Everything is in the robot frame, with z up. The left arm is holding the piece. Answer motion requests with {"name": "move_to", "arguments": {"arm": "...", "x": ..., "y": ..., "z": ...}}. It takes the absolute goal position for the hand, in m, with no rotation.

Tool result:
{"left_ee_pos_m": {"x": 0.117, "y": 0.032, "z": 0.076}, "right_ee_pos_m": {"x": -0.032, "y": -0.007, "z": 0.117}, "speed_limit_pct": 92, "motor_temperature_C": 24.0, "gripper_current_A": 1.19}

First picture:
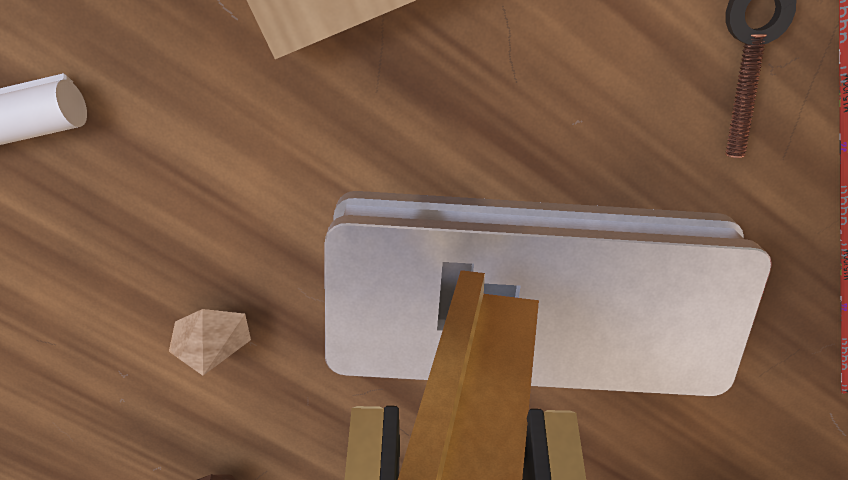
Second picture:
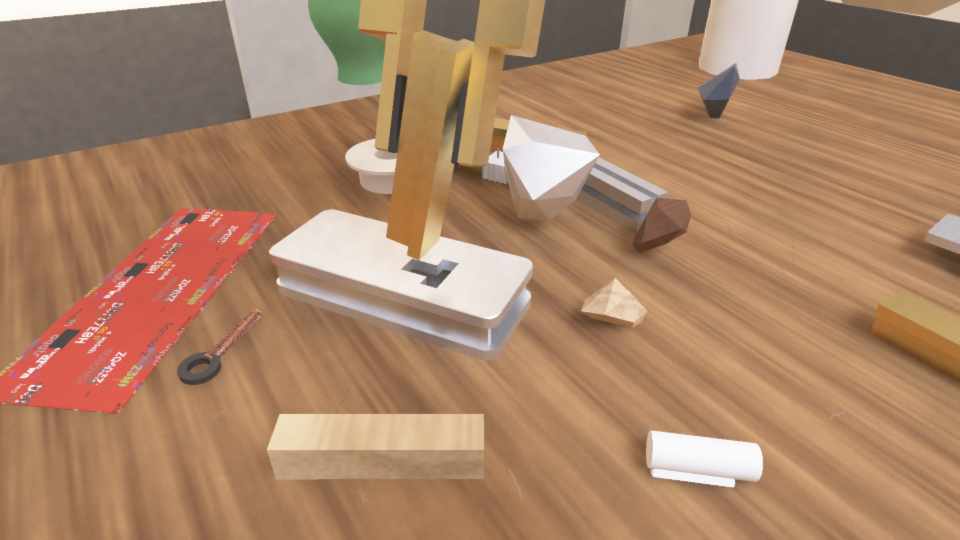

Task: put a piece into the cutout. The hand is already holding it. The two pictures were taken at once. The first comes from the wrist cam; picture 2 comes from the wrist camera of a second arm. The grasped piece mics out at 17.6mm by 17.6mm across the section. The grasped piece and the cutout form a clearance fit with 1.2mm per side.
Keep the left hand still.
{"name": "move_to", "arguments": {"arm": "left", "x": 0.117, "y": 0.032, "z": 0.076}}
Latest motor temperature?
24.0 C
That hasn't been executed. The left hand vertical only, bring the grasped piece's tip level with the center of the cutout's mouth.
{"name": "move_to", "arguments": {"arm": "left", "x": 0.117, "y": 0.032, "z": 0.058}}
